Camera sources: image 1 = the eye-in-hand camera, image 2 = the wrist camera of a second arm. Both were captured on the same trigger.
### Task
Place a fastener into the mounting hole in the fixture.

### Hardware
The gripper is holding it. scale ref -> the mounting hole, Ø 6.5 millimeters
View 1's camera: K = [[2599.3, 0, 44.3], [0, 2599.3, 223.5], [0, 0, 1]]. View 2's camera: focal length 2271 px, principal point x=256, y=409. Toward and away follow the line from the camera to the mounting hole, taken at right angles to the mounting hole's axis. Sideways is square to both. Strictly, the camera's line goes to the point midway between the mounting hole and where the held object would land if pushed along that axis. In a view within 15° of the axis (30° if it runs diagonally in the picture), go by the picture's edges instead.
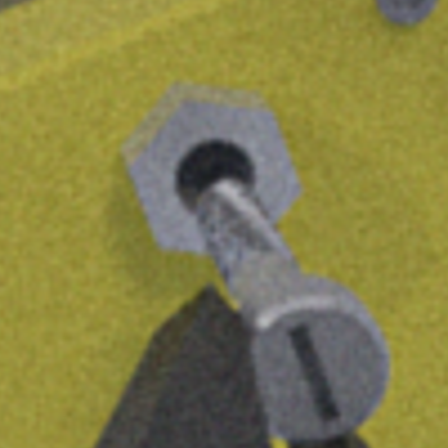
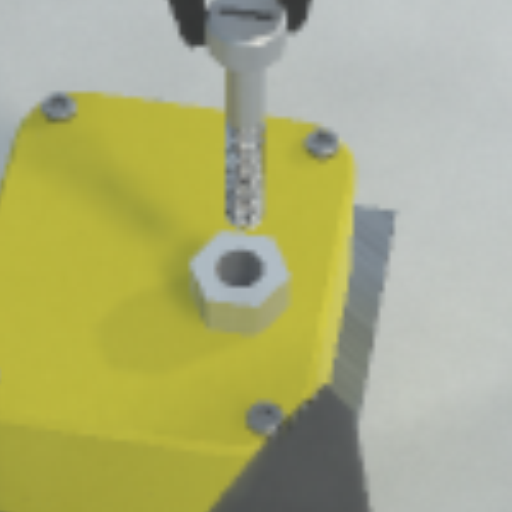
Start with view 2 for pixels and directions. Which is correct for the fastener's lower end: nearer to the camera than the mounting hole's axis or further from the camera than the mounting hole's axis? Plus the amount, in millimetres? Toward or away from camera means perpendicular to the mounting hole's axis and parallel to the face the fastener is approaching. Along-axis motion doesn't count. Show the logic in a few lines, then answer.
View 2: tip at x=244, y=215, mounting hole at x=239, y=268
View 1: tip at x=228, y=212, mounting hole at x=215, y=179
Let g be the gap along the axis, d the offset away from view 2's camera, and s the offset to the right in view 2
s ≈ 0.6 mm
In view 2 it looks 6.9 mm out along the axis: 0.62 g + 0.79 d = 6.9
In view 1 it looks -0.3 mm across the axis (right is positive): -1.0 d - 0.05 s = -0.3
Solving: g = 10.8 mm, d = 0.3 mm
So: further, 0.3 mm

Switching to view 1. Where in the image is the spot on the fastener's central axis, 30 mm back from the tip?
x=295, y=338

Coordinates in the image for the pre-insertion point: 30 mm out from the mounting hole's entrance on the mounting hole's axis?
x=276, y=293

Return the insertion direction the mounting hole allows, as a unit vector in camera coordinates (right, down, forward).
[-0.07, -0.27, 0.96]

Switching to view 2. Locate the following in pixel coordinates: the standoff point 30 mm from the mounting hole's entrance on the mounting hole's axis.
x=240, y=117

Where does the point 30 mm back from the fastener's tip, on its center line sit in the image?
x=245, y=54

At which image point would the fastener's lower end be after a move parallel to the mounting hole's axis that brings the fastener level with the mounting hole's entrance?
x=244, y=266

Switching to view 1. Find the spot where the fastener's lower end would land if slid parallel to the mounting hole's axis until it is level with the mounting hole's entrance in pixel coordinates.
x=208, y=175

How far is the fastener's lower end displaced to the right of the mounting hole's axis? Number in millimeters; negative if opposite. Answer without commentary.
-0.3

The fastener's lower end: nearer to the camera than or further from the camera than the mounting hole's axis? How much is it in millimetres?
nearer, 0.6 mm
